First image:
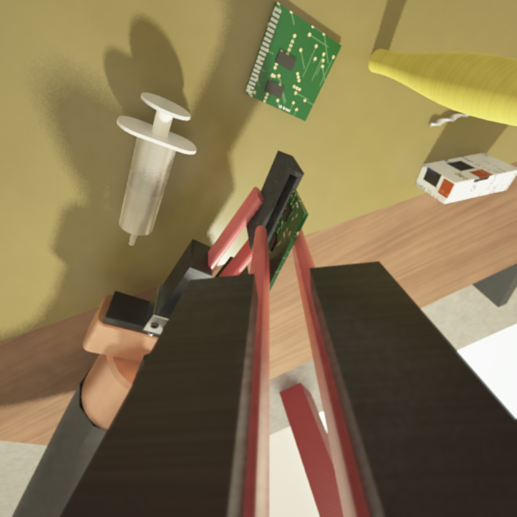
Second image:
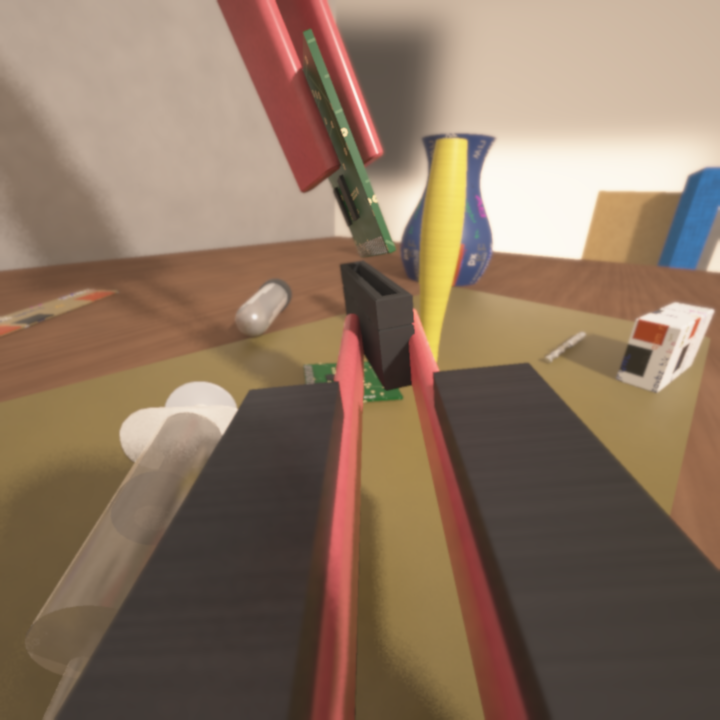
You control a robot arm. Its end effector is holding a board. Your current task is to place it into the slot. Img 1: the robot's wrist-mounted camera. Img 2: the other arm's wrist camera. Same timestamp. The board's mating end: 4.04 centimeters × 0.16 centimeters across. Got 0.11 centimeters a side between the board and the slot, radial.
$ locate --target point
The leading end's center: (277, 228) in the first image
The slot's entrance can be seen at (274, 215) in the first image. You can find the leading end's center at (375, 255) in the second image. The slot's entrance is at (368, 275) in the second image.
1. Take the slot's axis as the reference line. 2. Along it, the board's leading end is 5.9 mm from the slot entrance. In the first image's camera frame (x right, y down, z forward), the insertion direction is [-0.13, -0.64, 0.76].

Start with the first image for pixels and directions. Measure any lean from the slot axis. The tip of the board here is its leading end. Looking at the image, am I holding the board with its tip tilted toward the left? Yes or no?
No

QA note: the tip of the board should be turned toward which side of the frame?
Left

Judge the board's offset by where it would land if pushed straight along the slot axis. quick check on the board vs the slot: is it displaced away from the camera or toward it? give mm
away from the camera, 3.7 mm

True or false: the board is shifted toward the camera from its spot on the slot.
False

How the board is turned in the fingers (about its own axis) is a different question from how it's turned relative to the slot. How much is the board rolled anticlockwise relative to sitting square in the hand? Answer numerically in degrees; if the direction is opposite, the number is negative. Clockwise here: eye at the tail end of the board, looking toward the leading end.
-30

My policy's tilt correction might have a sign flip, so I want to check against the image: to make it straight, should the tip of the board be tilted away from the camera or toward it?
The tip should be tilted toward the camera.

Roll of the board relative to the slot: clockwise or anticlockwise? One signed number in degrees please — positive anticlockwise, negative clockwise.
-1
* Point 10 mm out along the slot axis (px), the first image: (278, 226)
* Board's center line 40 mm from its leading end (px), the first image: (280, 263)
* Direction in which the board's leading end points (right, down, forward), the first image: [0.04, -0.42, 0.91]
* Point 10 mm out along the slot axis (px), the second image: (364, 238)
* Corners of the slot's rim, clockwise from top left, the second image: (347, 263), (358, 262), (398, 292), (383, 295)
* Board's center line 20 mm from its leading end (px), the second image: (344, 179)
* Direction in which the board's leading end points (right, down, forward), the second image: [0.40, 0.88, 0.28]
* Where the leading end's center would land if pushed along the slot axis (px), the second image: (377, 277)
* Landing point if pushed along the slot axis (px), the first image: (275, 221)
